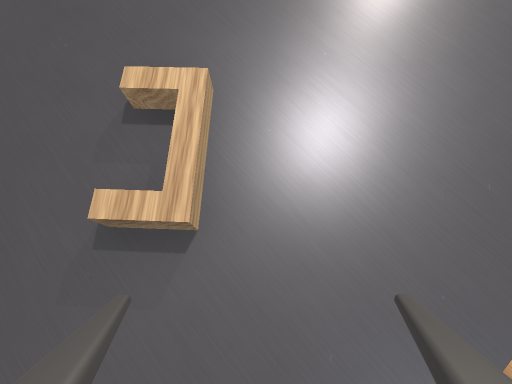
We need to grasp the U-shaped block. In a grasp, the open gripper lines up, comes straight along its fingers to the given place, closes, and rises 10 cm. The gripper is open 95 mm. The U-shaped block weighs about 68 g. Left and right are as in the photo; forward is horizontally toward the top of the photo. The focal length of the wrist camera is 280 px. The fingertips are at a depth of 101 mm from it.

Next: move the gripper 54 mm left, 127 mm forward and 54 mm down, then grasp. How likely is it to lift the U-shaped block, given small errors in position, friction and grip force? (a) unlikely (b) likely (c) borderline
a

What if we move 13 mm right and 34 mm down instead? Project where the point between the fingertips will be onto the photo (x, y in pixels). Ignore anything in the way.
(288, 295)

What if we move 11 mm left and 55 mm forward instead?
(234, 159)
